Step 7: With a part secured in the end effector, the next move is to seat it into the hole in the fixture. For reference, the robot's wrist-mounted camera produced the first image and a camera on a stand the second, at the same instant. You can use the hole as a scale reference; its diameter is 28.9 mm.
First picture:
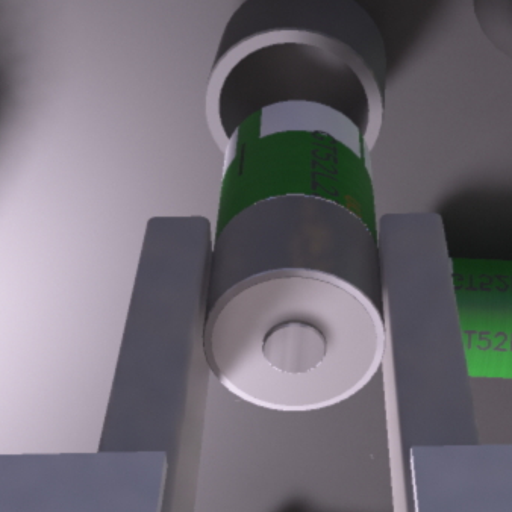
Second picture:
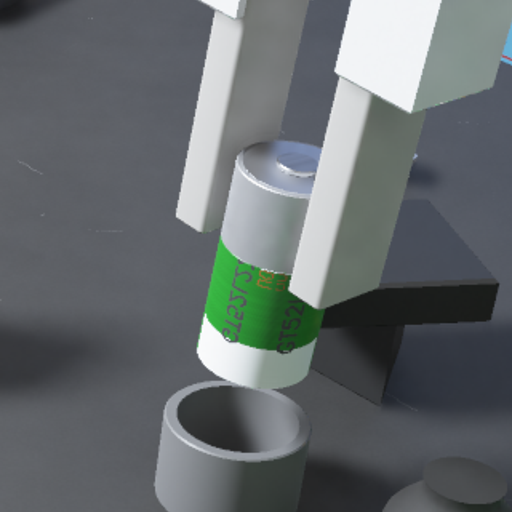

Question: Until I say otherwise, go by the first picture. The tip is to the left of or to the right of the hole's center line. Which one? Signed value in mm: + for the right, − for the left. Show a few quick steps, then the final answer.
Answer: Tip at (297, 164), hole at (293, 111)
Gap along the axis ≈ 18.4 mm
Pushed straight in, it lands at (305, 114)
Its miss has a component of 12.1 px to the right
Scale that way ≈ 5.23 px/mm
Offset = 12.1 / 5.23 = 2.3 mm
Answer: 2.3
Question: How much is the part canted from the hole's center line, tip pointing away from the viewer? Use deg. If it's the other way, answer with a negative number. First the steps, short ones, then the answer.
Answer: Tip at (297, 164)
50 mm back along its center line: (294, 344)
If it were straight, that would be at (269, 346)
The difference has a component of 5.1 px toward the viewer
At about 5.43 px/mm, that's 5.1 / 5.43 = 0.9 mm
Its rear end leans asin(0.9 / 50) = 1° that way, so its tip points away from the viewer
Answer: 1
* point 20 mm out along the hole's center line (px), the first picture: (284, 165)
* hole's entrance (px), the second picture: (237, 418)
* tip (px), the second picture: (252, 357)
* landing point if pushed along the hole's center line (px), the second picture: (242, 423)
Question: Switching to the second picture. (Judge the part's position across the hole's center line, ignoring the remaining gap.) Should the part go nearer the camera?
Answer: No
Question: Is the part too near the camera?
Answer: Yes
